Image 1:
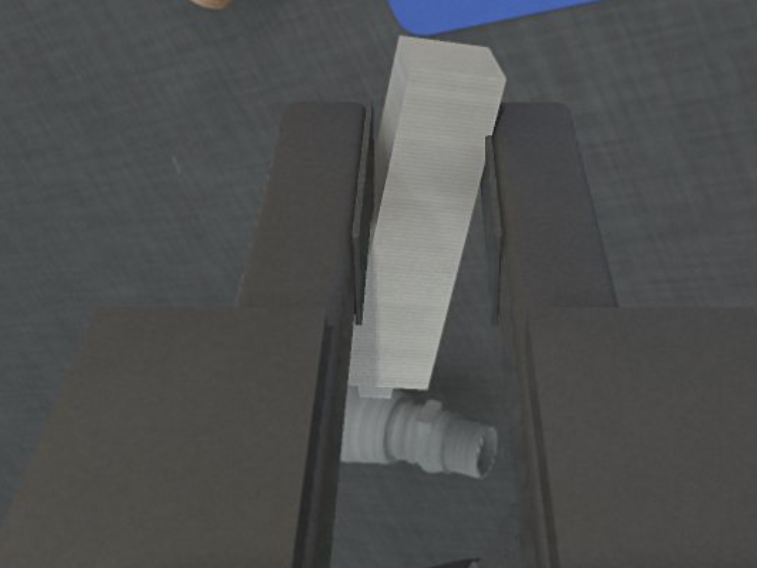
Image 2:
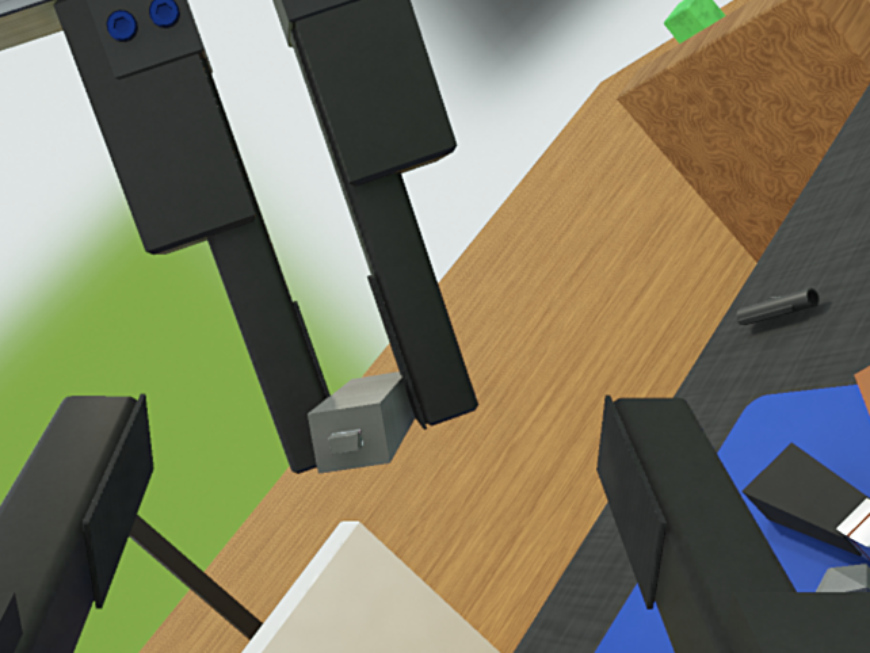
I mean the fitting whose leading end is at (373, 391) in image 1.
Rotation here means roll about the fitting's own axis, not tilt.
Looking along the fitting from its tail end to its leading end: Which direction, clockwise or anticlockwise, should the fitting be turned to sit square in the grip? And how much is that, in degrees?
clockwise, 9.6 deg
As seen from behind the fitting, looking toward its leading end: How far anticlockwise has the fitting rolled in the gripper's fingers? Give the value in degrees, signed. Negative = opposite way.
+9.6
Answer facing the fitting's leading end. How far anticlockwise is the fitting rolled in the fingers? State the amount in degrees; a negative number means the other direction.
-9.6
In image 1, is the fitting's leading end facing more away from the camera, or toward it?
away
